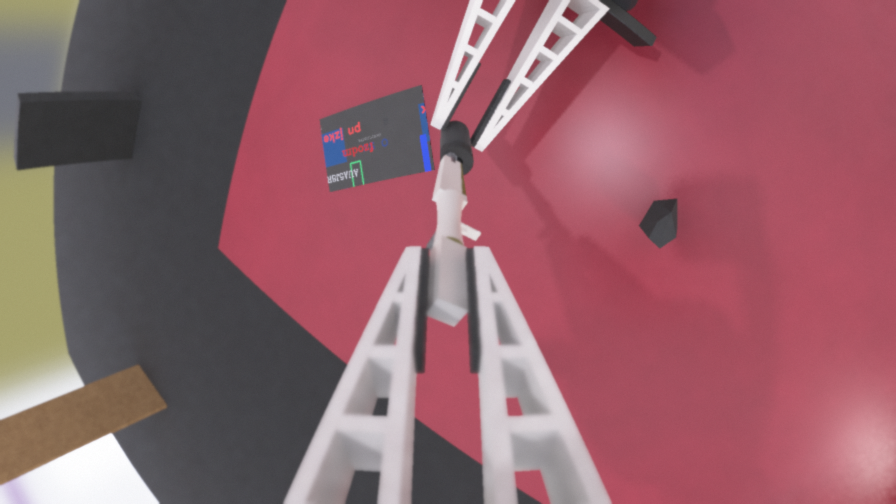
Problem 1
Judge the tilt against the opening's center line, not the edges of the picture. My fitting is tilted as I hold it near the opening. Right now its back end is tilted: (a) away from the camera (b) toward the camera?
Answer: a

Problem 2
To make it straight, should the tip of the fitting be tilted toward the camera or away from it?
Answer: The tip should be tilted 2° away from the camera.

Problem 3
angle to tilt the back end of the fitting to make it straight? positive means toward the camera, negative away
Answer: +2°

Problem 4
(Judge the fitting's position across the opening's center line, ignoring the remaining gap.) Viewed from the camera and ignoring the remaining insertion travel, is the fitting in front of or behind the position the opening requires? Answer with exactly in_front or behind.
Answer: in_front

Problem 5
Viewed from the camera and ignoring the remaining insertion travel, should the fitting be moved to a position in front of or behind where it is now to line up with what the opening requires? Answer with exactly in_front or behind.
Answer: behind

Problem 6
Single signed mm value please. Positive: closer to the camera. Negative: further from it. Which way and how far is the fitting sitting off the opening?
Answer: 2.5

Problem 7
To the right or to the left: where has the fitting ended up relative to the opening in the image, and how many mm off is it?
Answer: To the left, 2.0 mm

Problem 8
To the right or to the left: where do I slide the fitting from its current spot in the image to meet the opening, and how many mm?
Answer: To the right, 2.0 mm

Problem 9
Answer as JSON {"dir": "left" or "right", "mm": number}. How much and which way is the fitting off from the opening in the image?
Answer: {"dir": "left", "mm": 2.0}

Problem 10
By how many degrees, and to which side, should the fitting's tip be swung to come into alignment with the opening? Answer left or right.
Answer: 2 degrees, left
